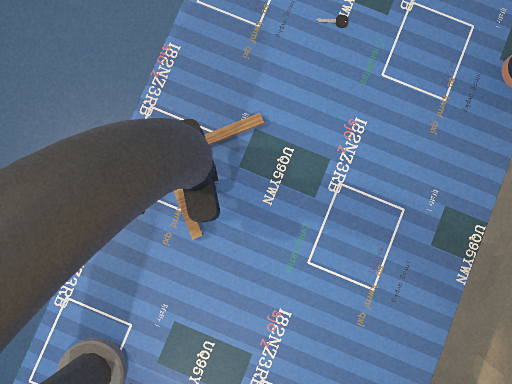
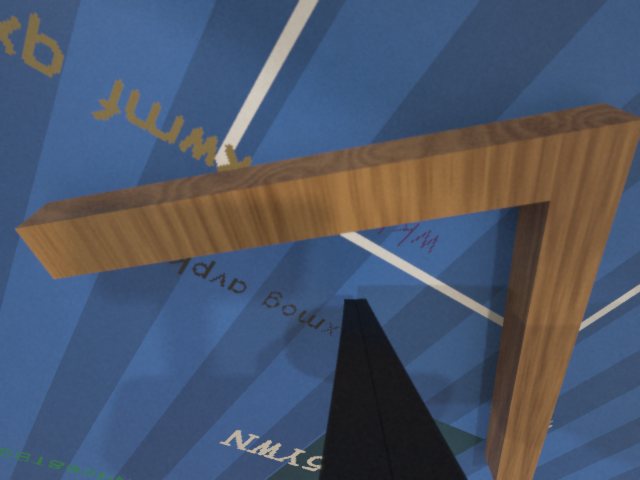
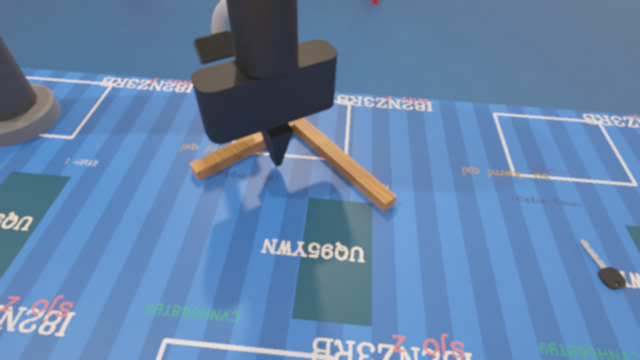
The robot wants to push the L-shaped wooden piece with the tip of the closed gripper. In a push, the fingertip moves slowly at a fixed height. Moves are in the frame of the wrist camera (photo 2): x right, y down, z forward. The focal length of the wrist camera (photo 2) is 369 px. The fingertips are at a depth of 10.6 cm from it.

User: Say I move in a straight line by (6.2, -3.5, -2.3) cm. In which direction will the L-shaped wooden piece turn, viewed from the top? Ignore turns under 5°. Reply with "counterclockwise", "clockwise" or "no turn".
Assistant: clockwise

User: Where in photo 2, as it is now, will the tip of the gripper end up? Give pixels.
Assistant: (636, 180)

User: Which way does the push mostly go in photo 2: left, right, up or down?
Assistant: right
